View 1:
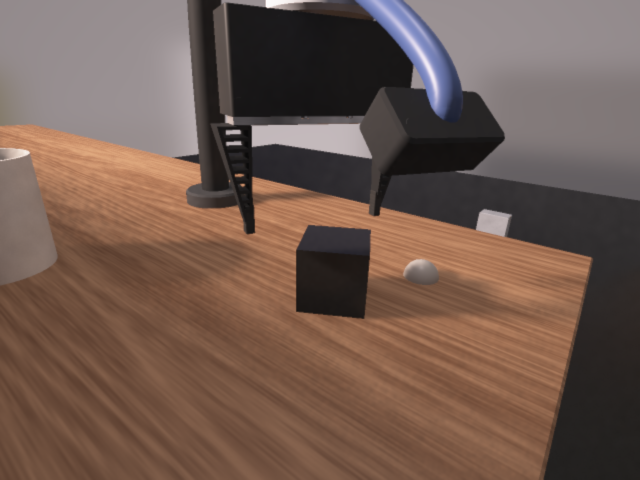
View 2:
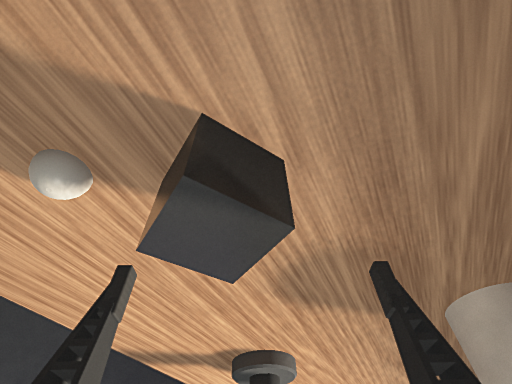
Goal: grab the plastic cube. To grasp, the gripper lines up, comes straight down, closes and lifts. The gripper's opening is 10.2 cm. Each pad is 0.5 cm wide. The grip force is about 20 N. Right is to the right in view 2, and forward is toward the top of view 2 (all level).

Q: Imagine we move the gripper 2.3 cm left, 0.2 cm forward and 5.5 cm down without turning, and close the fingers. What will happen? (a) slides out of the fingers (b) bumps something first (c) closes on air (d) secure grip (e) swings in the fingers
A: d
